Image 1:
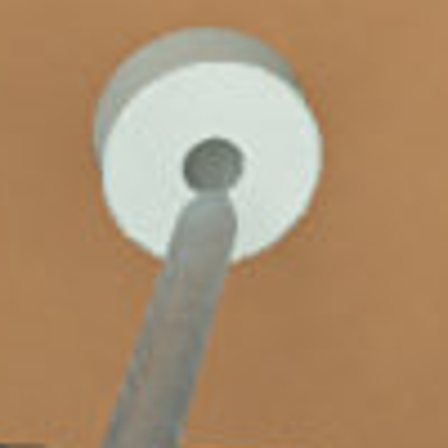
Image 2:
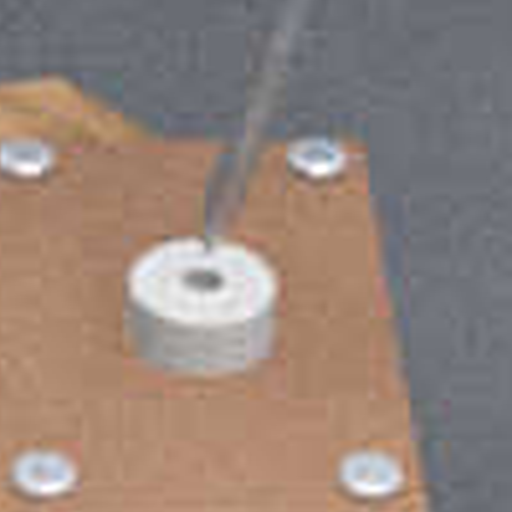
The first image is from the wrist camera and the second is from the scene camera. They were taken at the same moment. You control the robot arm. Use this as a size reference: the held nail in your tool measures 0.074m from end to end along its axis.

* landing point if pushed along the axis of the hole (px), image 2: [202, 279]
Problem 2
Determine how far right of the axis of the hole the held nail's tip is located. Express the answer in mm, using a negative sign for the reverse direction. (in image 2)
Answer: 0.0
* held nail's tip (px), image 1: [219, 185]
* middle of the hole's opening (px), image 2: [202, 279]
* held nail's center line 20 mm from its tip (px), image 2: [259, 102]
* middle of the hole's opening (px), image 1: [213, 166]
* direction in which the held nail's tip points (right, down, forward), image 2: [-0.25, 0.84, 0.48]
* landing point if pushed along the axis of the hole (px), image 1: [213, 166]
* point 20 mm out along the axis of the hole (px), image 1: [255, 294]
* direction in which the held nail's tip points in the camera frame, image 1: [-0.01, -0.23, 0.97]
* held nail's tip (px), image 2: [203, 255]
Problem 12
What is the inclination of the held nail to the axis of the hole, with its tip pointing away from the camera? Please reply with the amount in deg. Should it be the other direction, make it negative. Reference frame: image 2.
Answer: -2
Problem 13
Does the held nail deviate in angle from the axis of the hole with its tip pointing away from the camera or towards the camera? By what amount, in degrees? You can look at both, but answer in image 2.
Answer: 2° towards
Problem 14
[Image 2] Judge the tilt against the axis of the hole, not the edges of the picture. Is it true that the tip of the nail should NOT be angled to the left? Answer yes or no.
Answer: yes
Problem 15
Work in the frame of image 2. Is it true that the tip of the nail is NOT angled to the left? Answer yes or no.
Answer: no
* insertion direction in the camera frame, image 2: [0.01, 0.87, 0.49]
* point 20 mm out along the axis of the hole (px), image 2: [209, 123]
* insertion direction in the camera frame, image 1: [-0.27, -0.23, 0.94]
